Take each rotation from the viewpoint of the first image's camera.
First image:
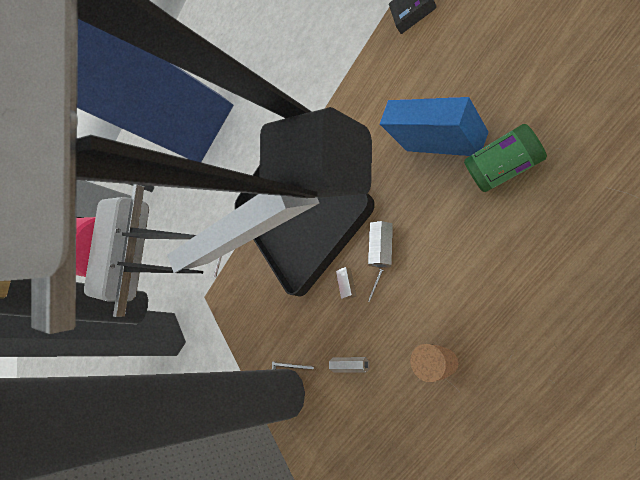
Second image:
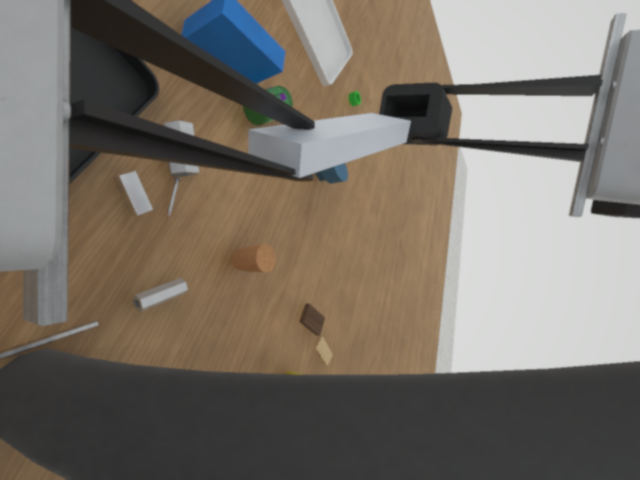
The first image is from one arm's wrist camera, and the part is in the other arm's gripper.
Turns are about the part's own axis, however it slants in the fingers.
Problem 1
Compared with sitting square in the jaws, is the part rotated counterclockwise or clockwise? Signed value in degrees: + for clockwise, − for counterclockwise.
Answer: -19
